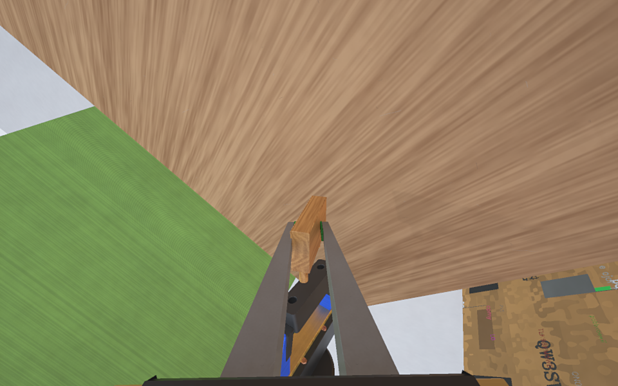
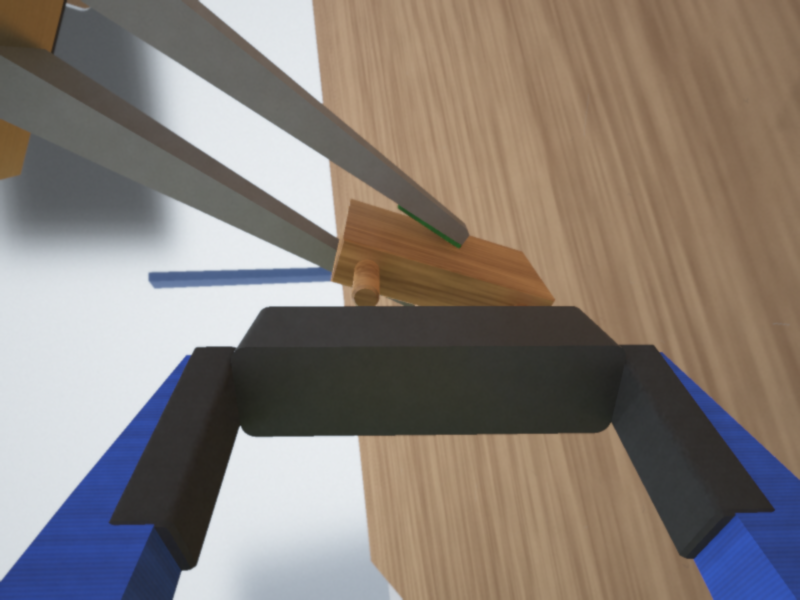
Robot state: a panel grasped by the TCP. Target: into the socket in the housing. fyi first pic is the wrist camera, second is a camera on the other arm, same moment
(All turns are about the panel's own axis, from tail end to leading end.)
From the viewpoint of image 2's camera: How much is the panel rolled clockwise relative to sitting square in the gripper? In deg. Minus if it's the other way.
-15

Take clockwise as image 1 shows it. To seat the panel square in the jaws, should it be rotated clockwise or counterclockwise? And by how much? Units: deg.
Counterclockwise, 15°
